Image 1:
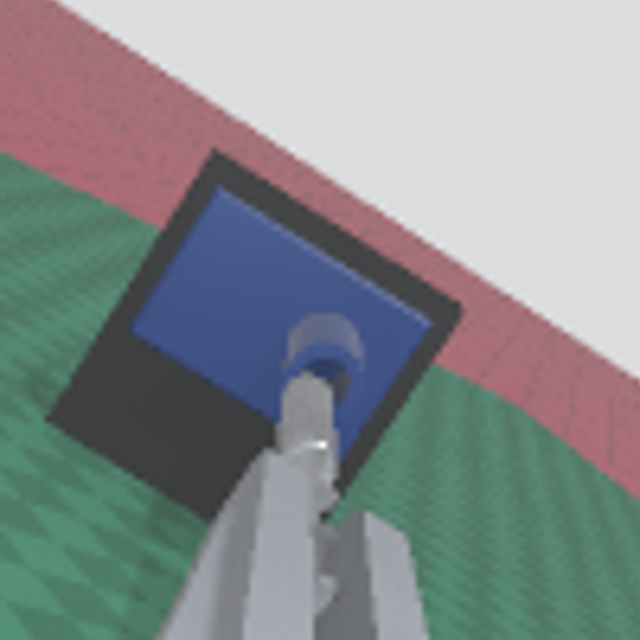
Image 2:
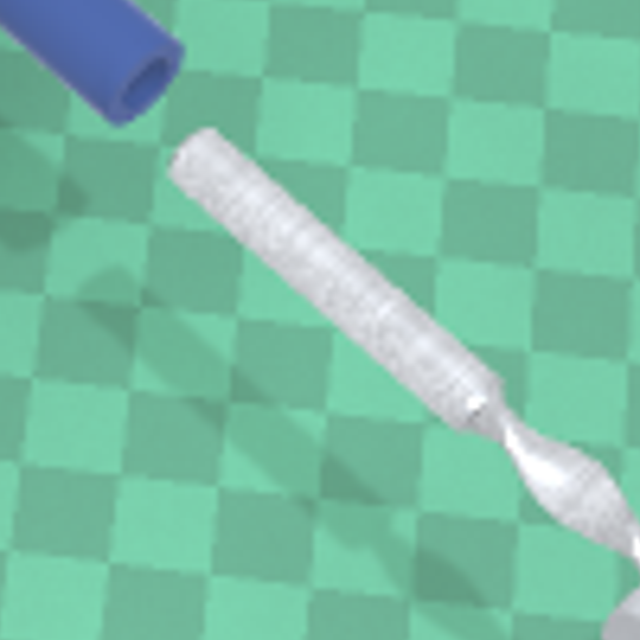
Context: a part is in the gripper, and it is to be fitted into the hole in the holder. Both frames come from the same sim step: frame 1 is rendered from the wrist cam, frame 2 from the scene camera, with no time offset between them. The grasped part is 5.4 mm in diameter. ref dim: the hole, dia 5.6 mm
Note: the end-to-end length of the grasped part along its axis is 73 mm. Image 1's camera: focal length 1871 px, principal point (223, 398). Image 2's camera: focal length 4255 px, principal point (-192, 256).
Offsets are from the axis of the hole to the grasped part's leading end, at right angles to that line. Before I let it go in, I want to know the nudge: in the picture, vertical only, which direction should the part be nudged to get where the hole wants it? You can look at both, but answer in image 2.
Up

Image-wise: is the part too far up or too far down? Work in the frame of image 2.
Too far down

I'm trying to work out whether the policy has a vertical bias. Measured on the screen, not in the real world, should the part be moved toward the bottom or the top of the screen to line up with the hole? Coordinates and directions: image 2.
Top
